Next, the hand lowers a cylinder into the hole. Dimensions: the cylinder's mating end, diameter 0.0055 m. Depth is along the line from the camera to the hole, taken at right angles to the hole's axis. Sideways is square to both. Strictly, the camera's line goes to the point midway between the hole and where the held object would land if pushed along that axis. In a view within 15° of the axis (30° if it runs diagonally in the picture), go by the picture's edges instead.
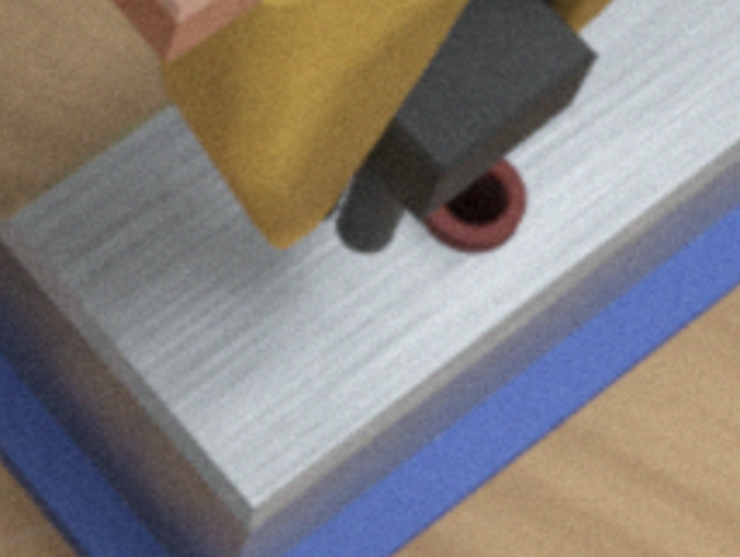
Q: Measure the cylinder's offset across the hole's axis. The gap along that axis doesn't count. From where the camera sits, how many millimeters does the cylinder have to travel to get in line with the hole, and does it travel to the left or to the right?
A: 7.8 mm, to the right

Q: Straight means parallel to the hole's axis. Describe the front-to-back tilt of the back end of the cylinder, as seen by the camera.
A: Leaning toward the camera

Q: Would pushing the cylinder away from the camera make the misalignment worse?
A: No
